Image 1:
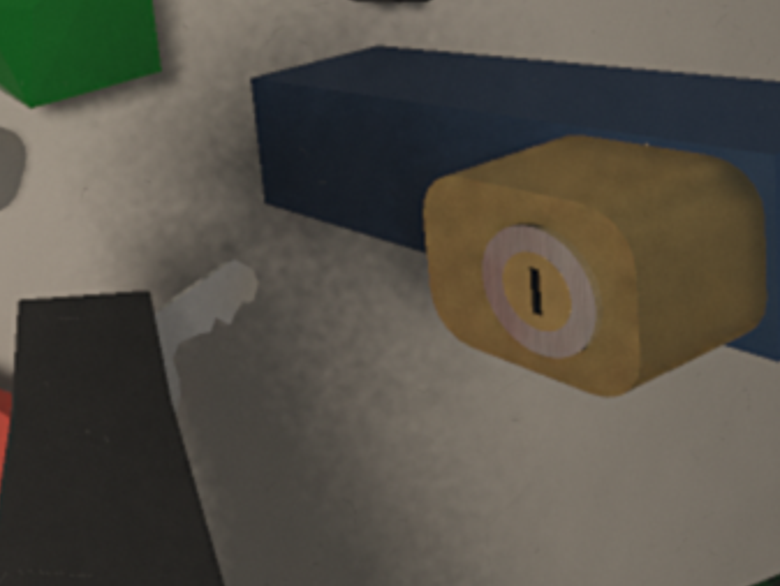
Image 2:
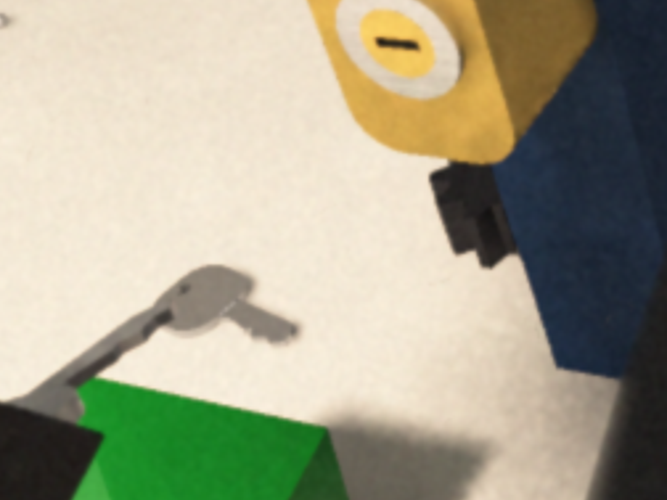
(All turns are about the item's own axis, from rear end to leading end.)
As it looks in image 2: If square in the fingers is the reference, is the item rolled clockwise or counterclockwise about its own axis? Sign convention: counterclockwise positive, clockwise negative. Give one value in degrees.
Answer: 28

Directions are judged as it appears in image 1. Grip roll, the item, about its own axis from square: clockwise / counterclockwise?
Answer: Counterclockwise

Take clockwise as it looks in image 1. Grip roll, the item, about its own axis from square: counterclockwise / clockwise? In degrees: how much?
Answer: Counterclockwise, 28 degrees
